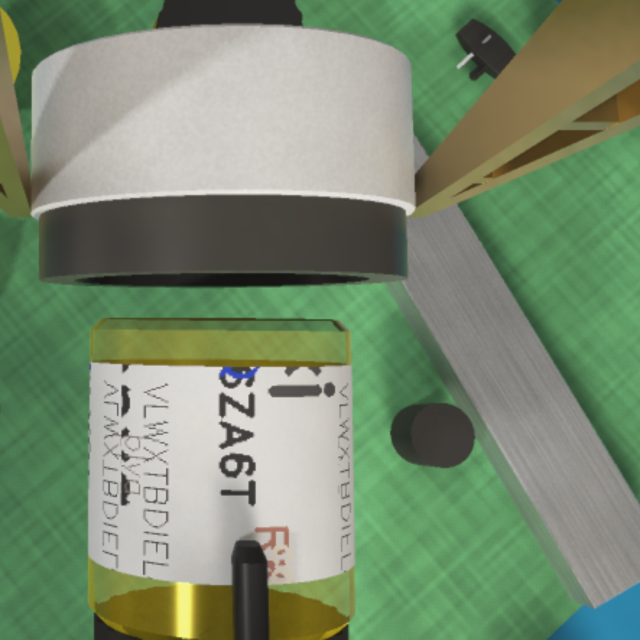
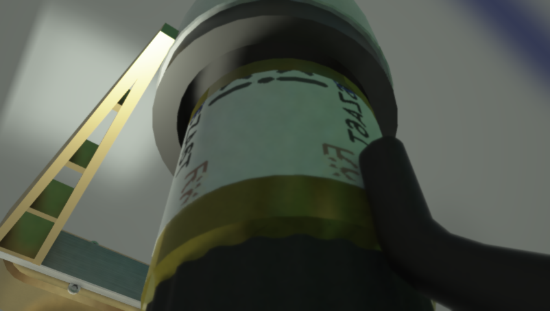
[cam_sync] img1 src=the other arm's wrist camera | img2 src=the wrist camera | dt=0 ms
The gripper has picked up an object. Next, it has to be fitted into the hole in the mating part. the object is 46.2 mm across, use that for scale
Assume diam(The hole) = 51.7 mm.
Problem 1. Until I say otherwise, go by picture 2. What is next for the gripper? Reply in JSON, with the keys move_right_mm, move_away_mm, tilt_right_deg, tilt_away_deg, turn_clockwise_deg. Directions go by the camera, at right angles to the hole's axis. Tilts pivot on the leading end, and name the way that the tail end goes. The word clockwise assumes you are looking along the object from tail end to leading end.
{"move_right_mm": -1.8, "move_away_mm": 2.8, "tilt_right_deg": 0, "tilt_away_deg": 0, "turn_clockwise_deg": 0}
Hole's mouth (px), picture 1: (219, 280)
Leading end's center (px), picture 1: (218, 319)
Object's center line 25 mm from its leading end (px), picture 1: (219, 460)
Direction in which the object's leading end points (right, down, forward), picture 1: [0.01, -0.99, 0.10]
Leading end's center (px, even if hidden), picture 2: (282, 141)
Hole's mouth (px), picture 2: (275, 134)
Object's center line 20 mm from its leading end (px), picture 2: (284, 195)
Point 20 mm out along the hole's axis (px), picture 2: (275, 184)
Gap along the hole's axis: 6.8 mm
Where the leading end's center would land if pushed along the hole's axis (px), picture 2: (282, 126)
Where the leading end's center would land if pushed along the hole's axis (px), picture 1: (218, 281)

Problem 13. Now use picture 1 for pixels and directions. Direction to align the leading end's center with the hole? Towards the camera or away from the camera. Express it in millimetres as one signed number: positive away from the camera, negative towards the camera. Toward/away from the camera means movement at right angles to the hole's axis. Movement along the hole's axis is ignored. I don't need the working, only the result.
-3.3
